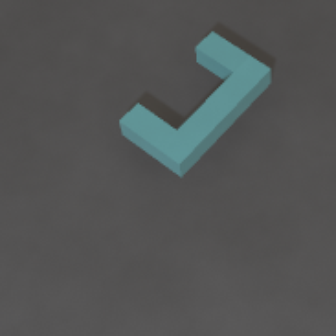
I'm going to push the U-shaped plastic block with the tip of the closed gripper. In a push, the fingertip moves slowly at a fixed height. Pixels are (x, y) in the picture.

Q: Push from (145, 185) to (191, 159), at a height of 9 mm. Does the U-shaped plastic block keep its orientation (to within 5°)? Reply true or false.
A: false
